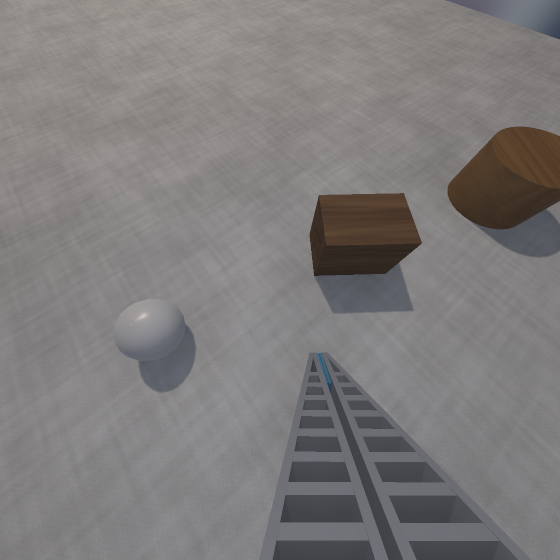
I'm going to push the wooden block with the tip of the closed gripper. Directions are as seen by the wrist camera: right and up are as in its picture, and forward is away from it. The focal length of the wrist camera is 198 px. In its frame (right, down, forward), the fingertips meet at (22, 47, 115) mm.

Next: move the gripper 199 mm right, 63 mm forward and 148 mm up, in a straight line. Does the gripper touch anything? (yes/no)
yes
